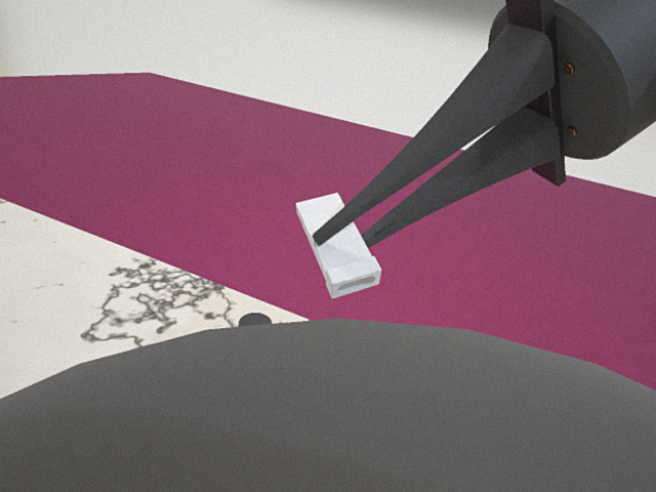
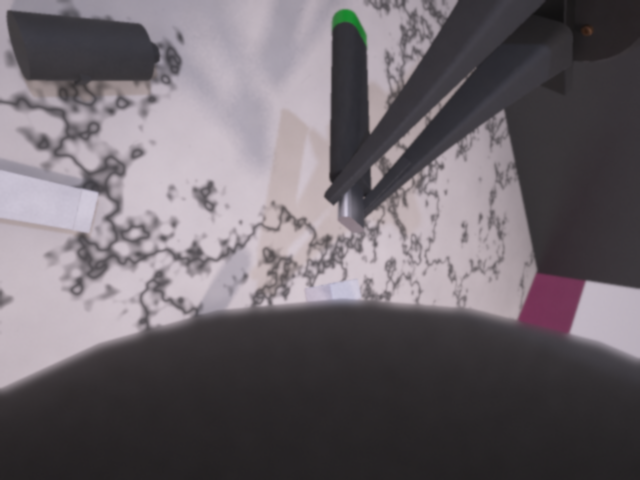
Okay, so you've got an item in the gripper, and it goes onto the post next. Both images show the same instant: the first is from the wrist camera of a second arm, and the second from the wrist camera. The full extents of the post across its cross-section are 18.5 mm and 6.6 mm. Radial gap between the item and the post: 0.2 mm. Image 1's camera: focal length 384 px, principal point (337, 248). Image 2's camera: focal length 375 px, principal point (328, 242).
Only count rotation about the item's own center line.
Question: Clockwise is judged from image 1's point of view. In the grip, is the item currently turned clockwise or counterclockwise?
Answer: Clockwise
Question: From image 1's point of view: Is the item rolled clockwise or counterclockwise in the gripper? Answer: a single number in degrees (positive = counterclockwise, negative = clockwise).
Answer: -27
